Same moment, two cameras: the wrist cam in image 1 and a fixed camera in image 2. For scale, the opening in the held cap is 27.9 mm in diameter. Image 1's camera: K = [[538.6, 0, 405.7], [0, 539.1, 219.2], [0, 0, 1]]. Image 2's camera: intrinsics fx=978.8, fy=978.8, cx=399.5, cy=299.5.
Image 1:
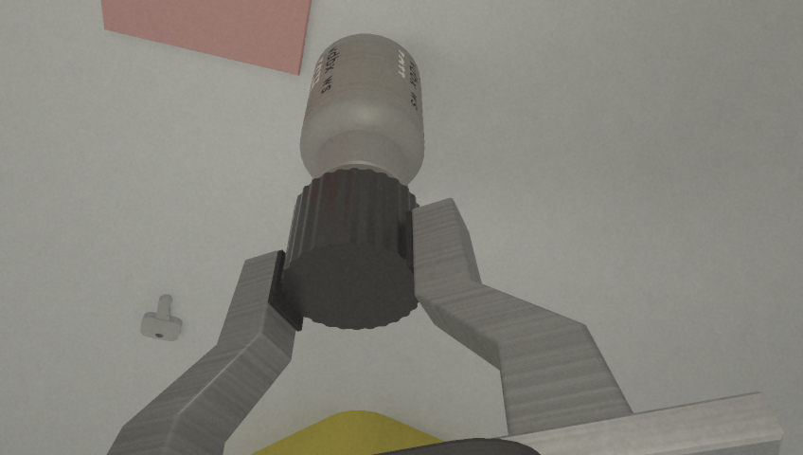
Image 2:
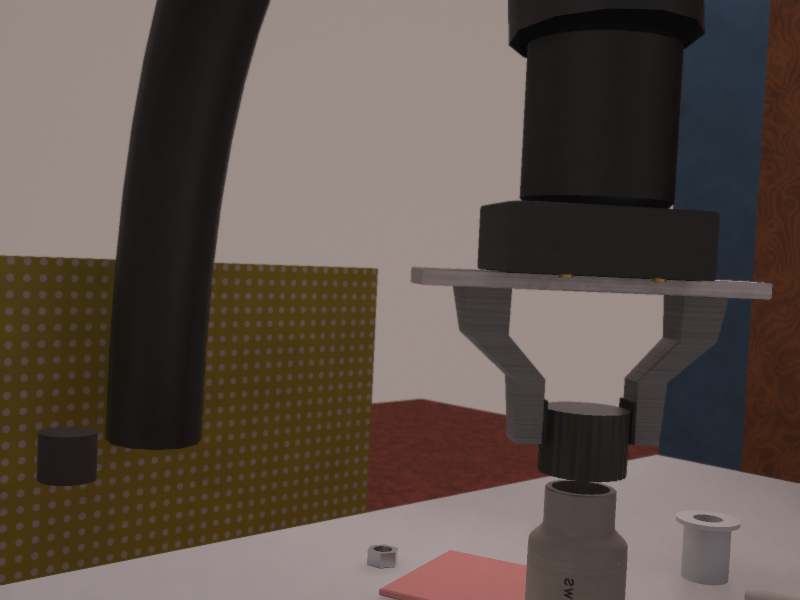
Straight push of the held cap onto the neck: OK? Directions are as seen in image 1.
Yes. It's lined up and straight, so guide it straight on.
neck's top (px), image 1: (359, 200)
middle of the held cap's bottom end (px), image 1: (357, 216)
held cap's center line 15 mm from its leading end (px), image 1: (355, 260)
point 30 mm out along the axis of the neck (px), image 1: (352, 291)
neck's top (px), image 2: (580, 487)
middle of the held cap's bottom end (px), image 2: (581, 472)
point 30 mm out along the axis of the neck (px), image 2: (585, 407)
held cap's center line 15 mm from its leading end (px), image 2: (583, 431)
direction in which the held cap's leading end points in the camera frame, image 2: [-0.05, 1.00, 0.04]
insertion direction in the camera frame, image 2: [-0.05, 1.00, 0.04]
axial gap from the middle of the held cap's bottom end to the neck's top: 5.8 mm
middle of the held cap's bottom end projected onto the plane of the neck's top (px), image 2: (580, 487)
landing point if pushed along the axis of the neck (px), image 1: (359, 200)
